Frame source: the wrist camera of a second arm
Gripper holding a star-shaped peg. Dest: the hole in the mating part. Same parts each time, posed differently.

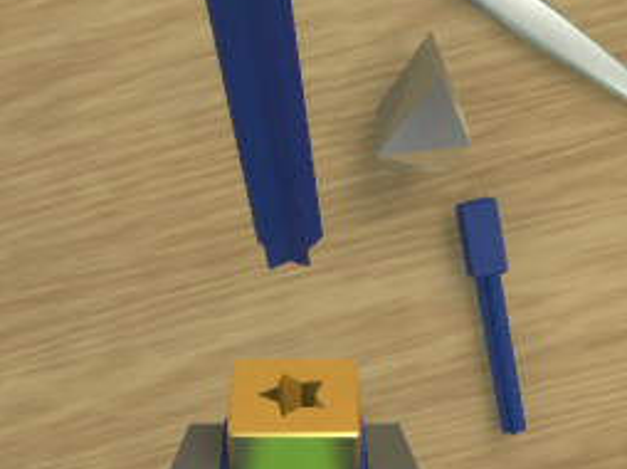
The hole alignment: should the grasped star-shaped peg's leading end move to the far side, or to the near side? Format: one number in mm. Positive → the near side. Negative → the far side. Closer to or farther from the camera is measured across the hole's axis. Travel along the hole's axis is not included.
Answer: +4.2

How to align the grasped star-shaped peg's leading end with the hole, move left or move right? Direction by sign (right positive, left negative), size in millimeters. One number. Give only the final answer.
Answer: +0.6

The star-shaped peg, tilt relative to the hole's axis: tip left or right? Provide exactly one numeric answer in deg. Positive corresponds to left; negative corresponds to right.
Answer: -6.9

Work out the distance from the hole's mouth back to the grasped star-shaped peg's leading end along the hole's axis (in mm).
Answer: 22.4

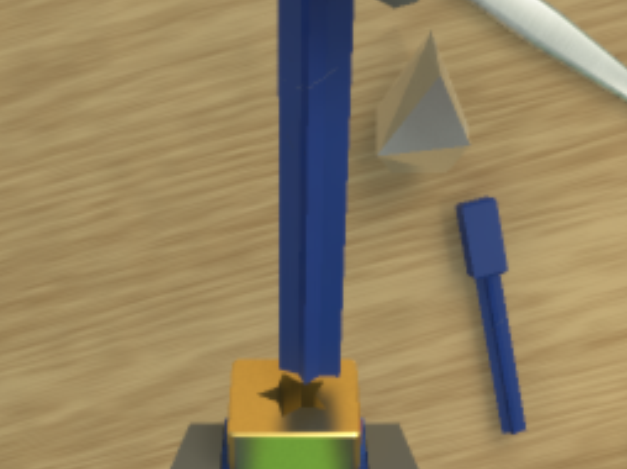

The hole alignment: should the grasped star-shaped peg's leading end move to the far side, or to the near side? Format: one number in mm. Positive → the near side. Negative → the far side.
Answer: +2.2

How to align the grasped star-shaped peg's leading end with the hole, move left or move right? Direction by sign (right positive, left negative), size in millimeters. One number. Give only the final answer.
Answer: -2.6

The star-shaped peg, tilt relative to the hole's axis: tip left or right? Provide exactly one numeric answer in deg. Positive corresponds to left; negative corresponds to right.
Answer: +0.3

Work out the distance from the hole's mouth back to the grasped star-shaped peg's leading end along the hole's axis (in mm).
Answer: 3.3

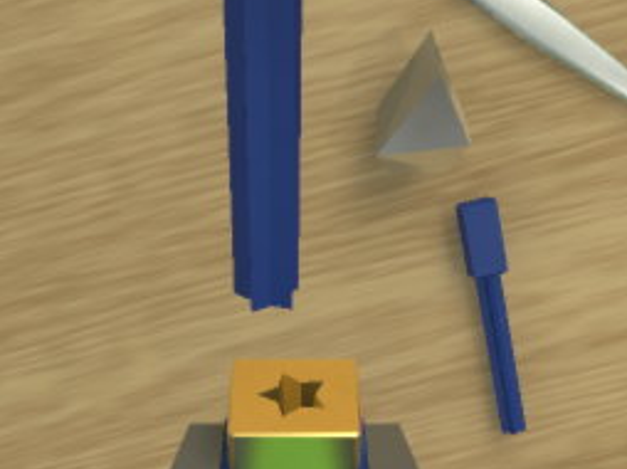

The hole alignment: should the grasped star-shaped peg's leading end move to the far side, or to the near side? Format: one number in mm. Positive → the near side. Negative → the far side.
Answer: +1.4

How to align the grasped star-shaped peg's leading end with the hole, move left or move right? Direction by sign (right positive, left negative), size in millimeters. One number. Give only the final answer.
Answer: +3.7

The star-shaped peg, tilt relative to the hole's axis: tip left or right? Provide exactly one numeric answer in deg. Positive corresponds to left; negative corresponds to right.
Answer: +0.5

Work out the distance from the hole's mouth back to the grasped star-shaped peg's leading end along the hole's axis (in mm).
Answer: 16.4

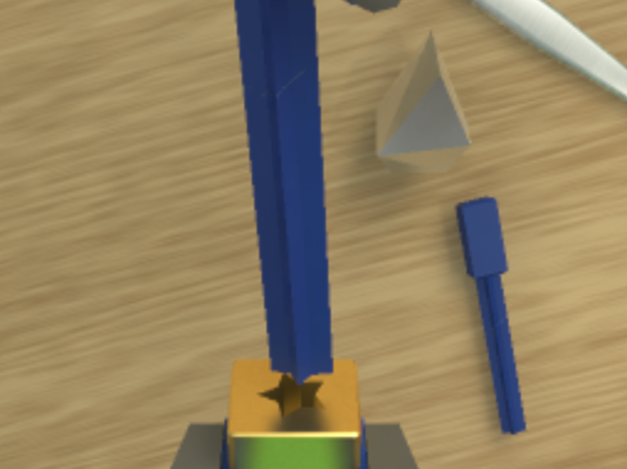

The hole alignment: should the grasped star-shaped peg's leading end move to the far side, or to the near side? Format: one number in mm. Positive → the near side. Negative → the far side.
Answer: +0.6

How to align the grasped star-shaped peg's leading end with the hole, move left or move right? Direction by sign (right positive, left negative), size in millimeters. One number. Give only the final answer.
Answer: -1.3

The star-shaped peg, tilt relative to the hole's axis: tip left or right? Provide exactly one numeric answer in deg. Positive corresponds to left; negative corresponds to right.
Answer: -3.8

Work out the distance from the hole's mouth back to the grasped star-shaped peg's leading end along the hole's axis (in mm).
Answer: 4.9

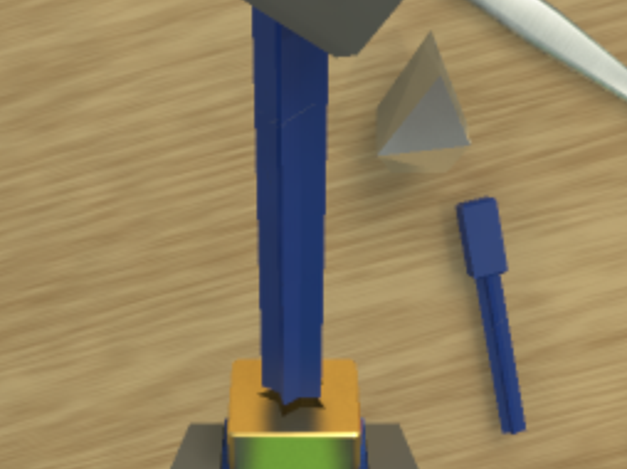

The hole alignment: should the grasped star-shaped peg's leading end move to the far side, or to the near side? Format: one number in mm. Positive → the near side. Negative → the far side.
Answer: 0.0

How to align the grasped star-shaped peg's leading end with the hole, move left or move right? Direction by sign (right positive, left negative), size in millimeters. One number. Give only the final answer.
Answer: 0.0

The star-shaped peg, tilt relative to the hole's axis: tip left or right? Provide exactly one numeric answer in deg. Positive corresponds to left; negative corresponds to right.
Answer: 0.0

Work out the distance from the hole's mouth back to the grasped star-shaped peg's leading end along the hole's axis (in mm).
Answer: 1.5

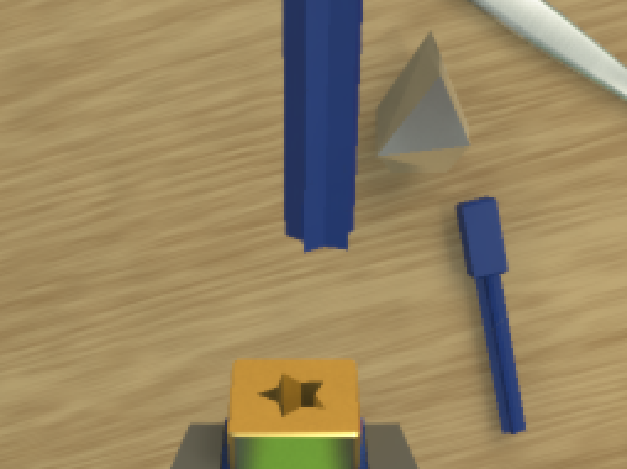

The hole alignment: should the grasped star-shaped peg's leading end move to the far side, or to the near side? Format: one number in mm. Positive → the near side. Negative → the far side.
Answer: -1.9

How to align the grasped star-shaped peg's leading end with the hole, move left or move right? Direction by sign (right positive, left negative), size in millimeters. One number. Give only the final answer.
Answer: -3.5

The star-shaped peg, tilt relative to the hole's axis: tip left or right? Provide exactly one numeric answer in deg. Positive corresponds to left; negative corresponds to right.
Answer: -0.1

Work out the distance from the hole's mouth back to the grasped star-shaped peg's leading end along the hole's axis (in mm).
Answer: 27.4

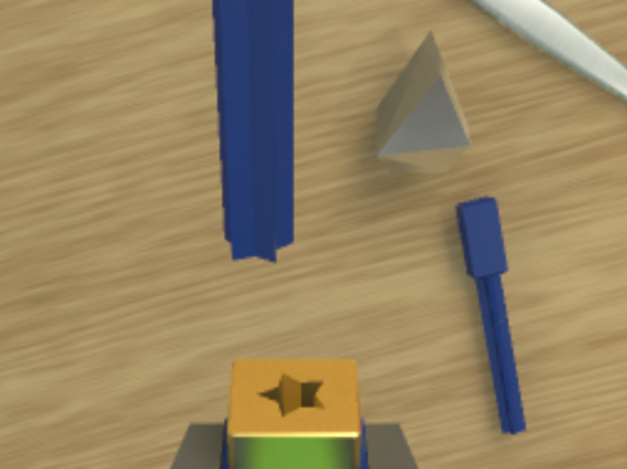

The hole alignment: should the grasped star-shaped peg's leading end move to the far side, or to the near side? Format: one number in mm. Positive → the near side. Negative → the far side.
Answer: -2.2

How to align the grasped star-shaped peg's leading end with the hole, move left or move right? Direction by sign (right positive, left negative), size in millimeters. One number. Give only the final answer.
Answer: +4.9

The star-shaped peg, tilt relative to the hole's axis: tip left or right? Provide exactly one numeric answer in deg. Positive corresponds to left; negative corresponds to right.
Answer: 0.0

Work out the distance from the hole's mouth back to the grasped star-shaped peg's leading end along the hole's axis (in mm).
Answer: 26.2

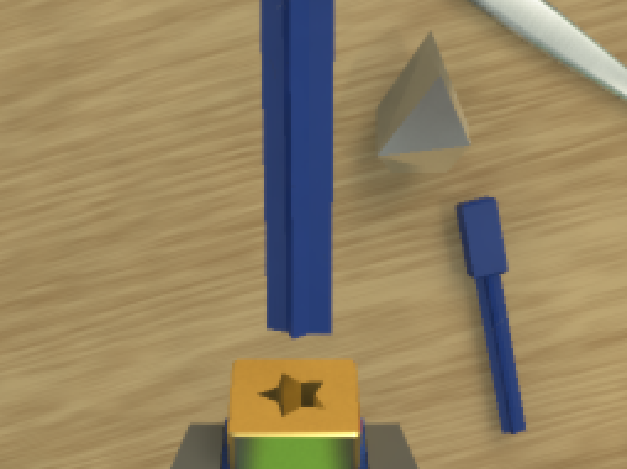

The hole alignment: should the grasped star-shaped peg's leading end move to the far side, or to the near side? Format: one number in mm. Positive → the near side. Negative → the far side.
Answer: -1.6

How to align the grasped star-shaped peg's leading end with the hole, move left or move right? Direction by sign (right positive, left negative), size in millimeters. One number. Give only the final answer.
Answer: -1.0

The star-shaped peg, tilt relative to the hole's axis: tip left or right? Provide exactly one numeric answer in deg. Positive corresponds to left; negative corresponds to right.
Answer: -0.6

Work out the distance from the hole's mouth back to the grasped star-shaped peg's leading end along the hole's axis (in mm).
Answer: 13.0
